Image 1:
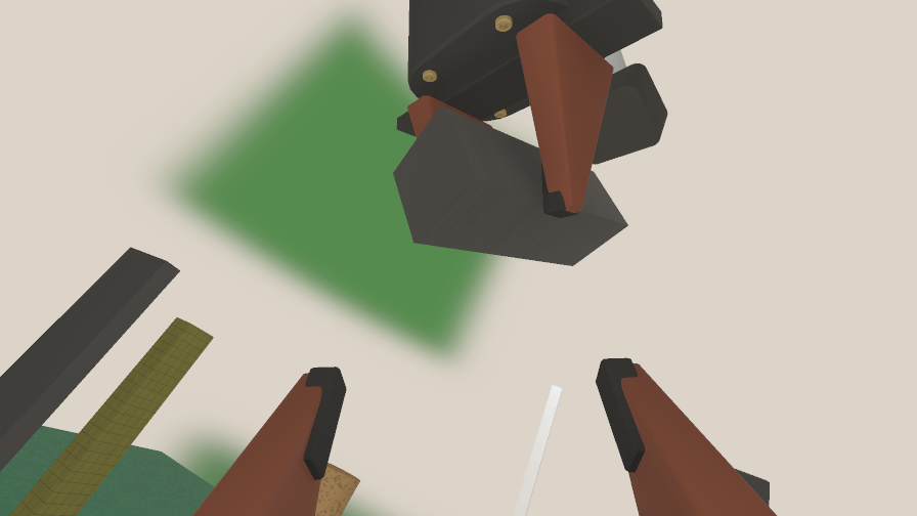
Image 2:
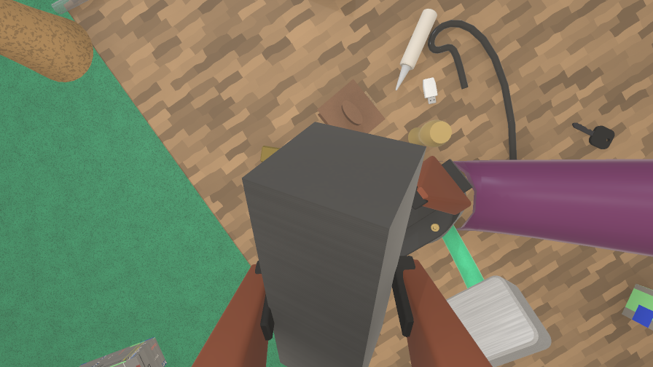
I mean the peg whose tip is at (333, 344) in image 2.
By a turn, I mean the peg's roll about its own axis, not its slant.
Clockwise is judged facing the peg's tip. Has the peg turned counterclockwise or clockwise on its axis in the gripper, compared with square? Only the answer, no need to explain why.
counterclockwise
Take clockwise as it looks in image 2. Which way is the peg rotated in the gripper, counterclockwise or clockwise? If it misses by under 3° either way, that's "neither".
clockwise
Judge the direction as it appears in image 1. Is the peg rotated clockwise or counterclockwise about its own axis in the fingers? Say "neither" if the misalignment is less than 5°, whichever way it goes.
counterclockwise
